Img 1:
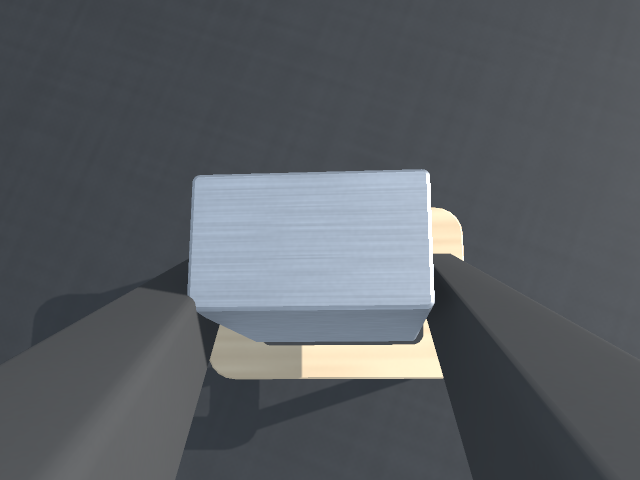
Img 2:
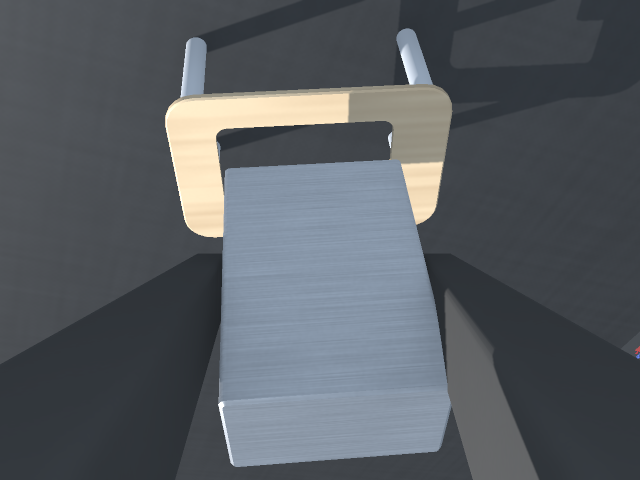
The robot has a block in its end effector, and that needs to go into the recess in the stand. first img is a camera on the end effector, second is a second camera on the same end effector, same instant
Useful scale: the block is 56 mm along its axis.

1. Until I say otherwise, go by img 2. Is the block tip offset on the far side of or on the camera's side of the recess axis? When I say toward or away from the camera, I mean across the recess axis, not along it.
Camera's side
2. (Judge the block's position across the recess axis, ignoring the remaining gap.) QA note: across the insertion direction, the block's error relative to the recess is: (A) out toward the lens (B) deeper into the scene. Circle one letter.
A
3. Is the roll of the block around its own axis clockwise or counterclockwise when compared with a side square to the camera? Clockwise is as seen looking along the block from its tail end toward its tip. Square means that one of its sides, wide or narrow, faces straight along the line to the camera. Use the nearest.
Clockwise
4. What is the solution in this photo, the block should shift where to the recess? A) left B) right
A
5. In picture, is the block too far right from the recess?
Yes
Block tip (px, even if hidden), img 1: (333, 294)
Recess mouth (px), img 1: (340, 294)
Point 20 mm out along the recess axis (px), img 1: (335, 281)
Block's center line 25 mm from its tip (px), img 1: (325, 275)
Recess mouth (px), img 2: (306, 167)
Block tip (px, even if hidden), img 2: (313, 199)
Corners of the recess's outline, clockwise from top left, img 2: (214, 129), (394, 120), (387, 201), (225, 210)
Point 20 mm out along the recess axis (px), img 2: (312, 227)
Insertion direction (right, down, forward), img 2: [-0.08, -0.72, 0.69]
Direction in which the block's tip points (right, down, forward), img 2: [-0.08, -0.72, 0.69]
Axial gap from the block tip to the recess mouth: 13.4 mm
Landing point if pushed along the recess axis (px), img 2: (309, 160)
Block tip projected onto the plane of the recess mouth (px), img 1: (337, 302)
